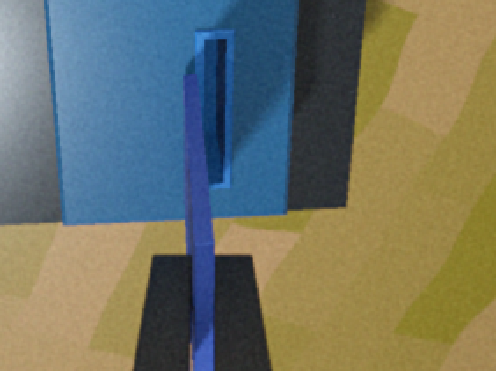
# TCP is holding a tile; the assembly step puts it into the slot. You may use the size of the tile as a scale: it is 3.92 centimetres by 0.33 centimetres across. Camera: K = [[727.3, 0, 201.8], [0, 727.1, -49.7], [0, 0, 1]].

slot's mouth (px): (214,114)
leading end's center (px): (190,144)
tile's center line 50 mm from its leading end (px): (202,304)
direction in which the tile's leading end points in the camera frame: [-0.06, -0.33, 0.94]
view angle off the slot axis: 34°
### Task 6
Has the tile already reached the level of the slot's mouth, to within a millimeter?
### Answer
yes
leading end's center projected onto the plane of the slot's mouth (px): (190,142)
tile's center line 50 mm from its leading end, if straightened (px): (206,311)
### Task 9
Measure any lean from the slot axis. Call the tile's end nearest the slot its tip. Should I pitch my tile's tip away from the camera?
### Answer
No.
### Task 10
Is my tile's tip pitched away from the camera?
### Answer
Yes.
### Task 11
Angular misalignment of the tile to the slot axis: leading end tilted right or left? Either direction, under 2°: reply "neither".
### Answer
neither
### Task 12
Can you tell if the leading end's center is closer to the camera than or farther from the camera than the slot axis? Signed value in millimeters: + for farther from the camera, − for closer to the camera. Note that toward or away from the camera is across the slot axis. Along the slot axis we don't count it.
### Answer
7.2
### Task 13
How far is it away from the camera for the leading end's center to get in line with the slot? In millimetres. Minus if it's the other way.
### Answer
-7.2
